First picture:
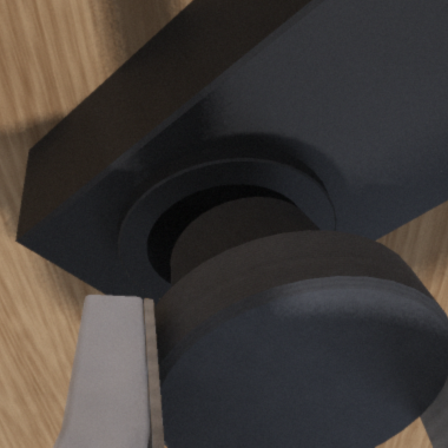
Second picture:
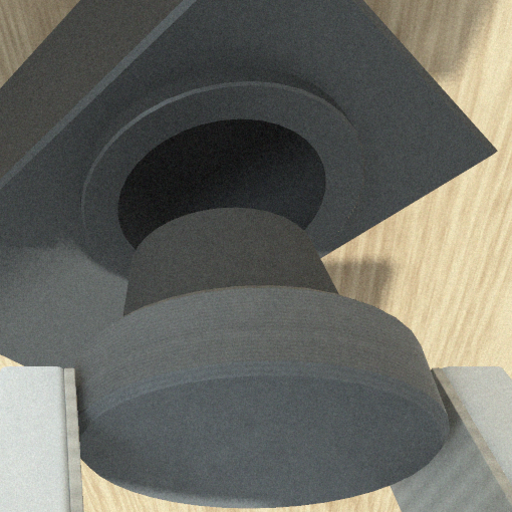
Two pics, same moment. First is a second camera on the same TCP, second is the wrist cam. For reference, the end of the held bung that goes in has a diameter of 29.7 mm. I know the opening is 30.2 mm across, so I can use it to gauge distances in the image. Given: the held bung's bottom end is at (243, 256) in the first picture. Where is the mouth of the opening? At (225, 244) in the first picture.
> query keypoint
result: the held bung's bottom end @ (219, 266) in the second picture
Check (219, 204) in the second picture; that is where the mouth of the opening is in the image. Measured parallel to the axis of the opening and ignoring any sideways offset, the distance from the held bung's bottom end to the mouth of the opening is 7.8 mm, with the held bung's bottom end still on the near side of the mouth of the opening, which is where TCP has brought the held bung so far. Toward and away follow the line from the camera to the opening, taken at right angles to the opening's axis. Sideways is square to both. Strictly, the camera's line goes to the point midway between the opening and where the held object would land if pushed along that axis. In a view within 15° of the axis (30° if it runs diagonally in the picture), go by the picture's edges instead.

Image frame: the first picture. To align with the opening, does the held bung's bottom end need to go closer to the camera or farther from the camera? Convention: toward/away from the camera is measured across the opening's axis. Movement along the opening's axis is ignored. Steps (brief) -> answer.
The first picture: leading end at (243, 256), opening at (225, 244)
The second picture: leading end at (219, 266), opening at (219, 204)
Let g be the gap along the axis, d the offset away from the first picture's camera, and s the offset to the right in the first picture
s ≈ 2.4 mm
In the first picture it looks 2.7 mm out along the axis: 0.75 g + 0.66 d - 0.01 s = 2.7
In the second picture it looks 8.7 mm out along the axis: 0.69 g - 0.72 d - 0.02 s = 8.7
Solving: g = 7.8 mm, d = -4.7 mm
So: Farther

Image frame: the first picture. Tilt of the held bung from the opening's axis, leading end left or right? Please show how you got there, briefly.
Leading end at (243, 256)
20 mm back along its center line: (283, 350)
If it were straight, that would be at (271, 360)
The difference has a component of 14.0 px right
At about 7.07 px/mm, that's 14.0 / 7.07 = 2.0 mm
Its rear end leans asin(2.0 / 20) = 6° that way, so its leading end points left
So: Left

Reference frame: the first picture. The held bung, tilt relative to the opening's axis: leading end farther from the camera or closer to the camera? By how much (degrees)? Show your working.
Leading end at (243, 256)
20 mm back along its center line: (283, 350)
If it were straight, that would be at (271, 360)
The difference has a component of 6.2 px closer to the camera
At about 3.76 px/mm, that's 6.2 / 3.76 = 1.6 mm
Its rear end leans asin(1.6 / 20) = 5° that way, so its leading end points farther from the camera
So: Farther, 5°

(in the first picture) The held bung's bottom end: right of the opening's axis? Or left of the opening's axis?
Right

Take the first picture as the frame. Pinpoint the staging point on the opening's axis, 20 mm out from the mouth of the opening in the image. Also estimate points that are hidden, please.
(248, 335)

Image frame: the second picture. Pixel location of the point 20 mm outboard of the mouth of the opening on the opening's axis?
(253, 309)

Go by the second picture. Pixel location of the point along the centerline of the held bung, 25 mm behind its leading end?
(246, 435)

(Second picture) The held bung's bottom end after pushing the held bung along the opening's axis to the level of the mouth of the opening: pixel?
(209, 229)

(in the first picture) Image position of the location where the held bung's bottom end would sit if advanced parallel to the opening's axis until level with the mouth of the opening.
(234, 224)

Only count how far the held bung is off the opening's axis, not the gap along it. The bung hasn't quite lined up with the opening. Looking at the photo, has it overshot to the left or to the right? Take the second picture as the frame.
It has overshot to the left.

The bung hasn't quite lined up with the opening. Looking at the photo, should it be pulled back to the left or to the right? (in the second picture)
It should be pulled back to the right.
